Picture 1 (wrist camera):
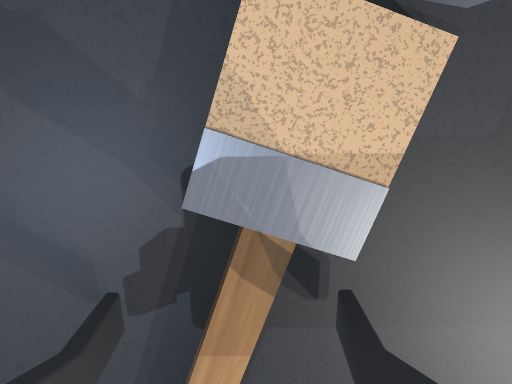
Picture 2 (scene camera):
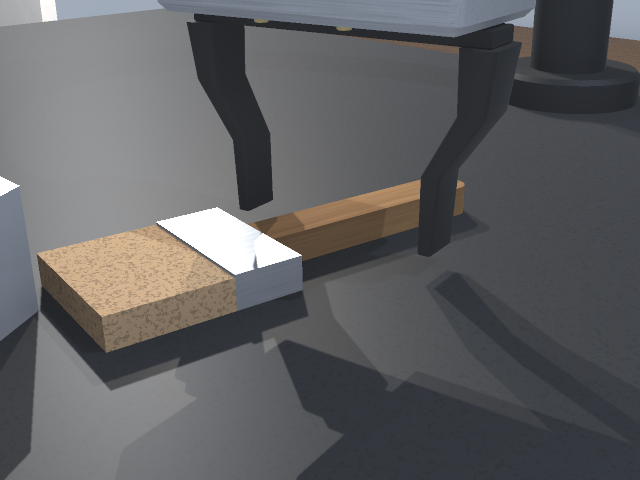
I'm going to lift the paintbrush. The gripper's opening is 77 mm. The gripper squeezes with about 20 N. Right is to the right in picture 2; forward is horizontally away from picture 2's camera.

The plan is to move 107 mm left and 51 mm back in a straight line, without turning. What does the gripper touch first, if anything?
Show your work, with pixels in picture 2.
Path of the gripper's tip: (339, 224) to (19, 284)
Height above the table: 8 mm to 8 mm
After 54 mm, a finger hits the paintbrush at (301, 269).
Answer: The paintbrush
